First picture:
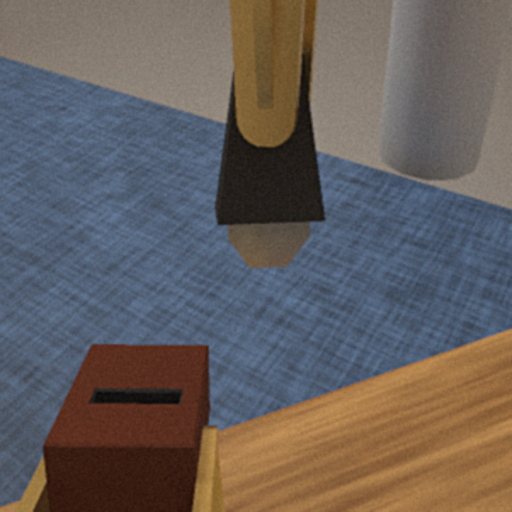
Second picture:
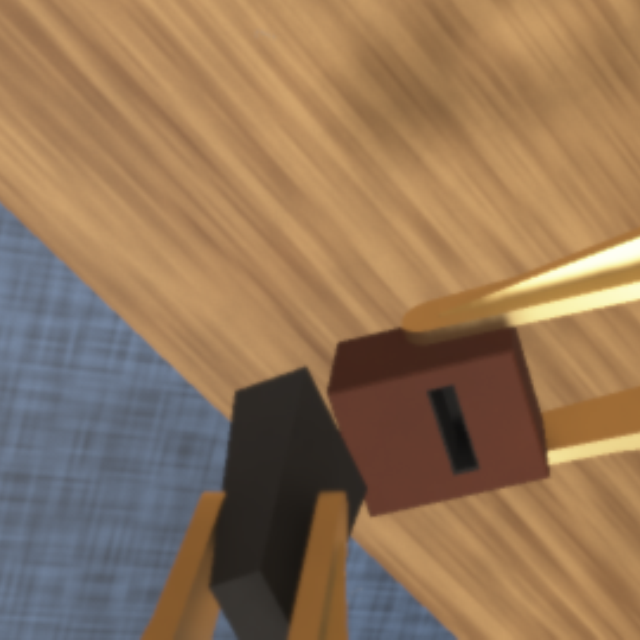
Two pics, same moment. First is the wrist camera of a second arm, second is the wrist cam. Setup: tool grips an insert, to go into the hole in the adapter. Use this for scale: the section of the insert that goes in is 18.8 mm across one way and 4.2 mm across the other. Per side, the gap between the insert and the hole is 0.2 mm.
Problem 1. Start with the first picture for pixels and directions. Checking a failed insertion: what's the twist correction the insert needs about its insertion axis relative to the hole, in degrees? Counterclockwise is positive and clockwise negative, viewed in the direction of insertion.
-7°

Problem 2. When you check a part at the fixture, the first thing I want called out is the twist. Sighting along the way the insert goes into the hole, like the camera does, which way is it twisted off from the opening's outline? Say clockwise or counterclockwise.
counterclockwise

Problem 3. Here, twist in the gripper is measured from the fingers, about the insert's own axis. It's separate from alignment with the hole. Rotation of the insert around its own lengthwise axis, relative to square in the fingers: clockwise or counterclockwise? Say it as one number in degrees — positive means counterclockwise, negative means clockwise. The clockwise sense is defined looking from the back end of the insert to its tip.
21

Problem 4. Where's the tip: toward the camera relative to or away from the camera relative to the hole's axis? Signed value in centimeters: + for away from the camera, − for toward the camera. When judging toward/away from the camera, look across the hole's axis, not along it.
1.37

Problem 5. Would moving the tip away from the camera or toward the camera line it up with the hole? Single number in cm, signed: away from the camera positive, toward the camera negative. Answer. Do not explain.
-1.37
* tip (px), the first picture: [268, 265]
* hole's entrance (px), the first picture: [136, 395]
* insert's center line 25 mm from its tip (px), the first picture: [268, 163]
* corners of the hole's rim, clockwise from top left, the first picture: [96, 389], [180, 390], [178, 402], [91, 402]
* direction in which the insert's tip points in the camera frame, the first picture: [0.01, 0.96, 0.26]
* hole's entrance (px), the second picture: [453, 430]
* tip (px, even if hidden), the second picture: [313, 393]
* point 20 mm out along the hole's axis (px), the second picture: [452, 497]
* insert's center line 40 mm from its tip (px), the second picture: [271, 565]
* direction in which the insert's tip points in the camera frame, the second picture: [0.03, -0.28, 0.96]
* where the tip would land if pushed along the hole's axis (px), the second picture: [330, 321]
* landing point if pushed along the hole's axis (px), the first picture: [267, 356]
